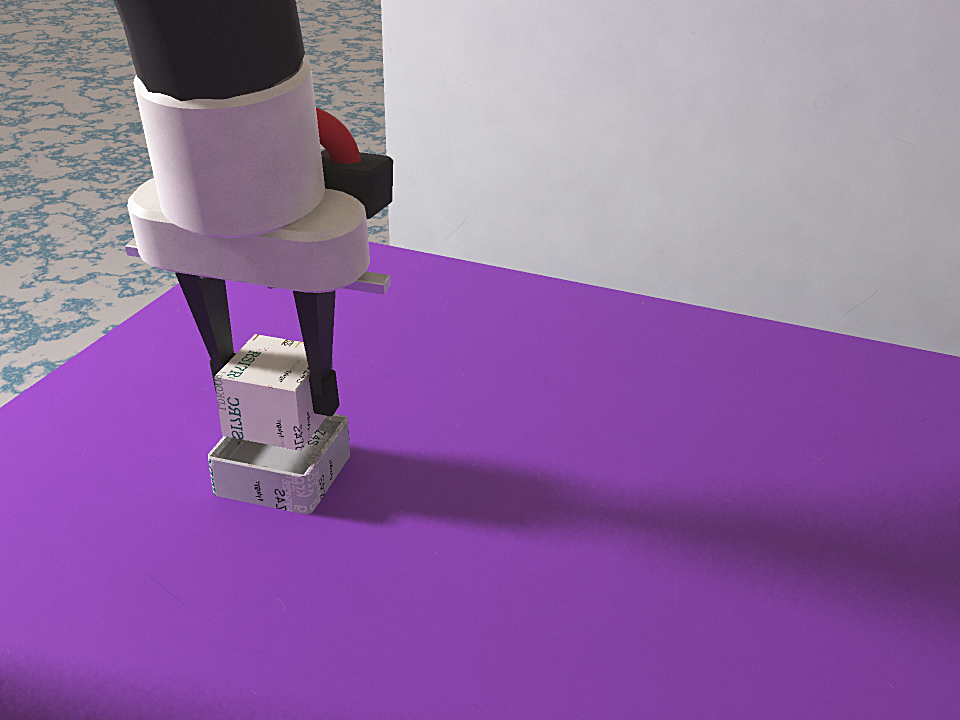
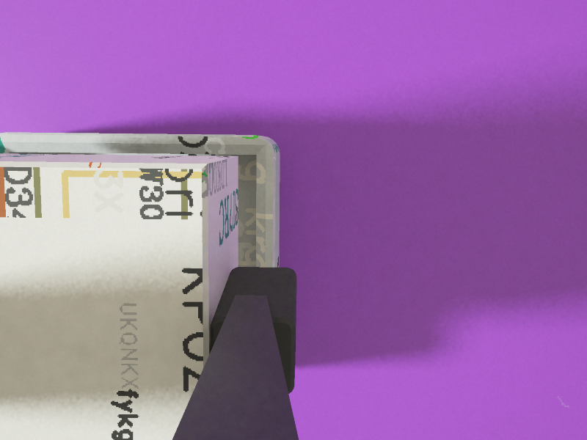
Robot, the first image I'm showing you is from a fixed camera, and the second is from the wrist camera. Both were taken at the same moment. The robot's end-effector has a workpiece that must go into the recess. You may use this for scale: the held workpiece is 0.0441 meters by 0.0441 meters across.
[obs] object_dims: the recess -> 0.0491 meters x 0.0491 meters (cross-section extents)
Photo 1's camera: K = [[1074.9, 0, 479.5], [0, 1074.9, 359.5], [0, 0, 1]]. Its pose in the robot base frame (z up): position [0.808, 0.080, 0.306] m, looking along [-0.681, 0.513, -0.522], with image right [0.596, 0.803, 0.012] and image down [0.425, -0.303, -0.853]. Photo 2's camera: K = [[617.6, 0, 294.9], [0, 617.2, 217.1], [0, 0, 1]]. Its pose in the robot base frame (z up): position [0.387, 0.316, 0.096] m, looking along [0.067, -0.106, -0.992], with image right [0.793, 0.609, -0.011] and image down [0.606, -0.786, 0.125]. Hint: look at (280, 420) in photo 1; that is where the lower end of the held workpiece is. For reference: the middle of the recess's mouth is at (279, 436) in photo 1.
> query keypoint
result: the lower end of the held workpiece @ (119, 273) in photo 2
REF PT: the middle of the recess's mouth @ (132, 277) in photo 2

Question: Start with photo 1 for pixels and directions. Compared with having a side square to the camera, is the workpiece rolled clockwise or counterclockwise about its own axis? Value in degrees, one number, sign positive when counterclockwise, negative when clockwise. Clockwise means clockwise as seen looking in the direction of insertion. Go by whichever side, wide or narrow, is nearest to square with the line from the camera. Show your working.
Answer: Across its leading end, its midline runs from (243, 413) to (318, 427)
Square to the camera, that would run from (238, 425) to (321, 416)
So it's rolled about 29° clockwise
Answer: -29

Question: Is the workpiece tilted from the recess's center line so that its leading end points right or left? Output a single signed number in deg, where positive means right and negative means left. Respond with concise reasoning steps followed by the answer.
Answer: Leading end at (280, 420)
30 mm back along its center line: (275, 372)
If it were straight, that would be at (275, 372)
The difference has a component of 0.0 px left
At about 2.0 px/mm, that's 0.0 / 2.0 = 0.0 mm
Its back end leans asin(0.0 / 30) = 0° that way
Answer: 0

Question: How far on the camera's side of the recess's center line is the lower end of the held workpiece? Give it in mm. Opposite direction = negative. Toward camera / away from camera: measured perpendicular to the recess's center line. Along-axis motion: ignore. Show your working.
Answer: Photo 1: leading end at (280, 420), recess at (279, 436)
Photo 2: leading end at (119, 273), recess at (132, 277)
Let g be the gap along the axis, d the offset away from photo 1's camera, and s the offset to the right in photo 1
s ≈ 1.2 mm
In photo 1 it looks 8.2 mm out along the axis: 0.82 g + 0.57 d = 8.2
In photo 2 it looks -1.9 mm across the axis (down is positive): -0.98 d + 0.18 s = -1.9
Solving: g = 8.5 mm, d = 2.2 mm
Answer: -2.2
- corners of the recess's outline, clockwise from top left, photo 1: (258, 403), (341, 419), (303, 472), (215, 454)
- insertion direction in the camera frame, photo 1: [-0.01, 0.85, 0.52]
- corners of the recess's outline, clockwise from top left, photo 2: (4, 152), (255, 155), (254, 396), (15, 392)
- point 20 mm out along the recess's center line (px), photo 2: (99, 303)
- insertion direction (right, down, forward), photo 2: [0.01, -0.12, 0.99]
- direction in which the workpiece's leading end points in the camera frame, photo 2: [0.01, -0.12, 0.99]
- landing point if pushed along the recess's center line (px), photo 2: (132, 264)
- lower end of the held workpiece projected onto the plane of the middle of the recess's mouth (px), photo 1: (281, 433)
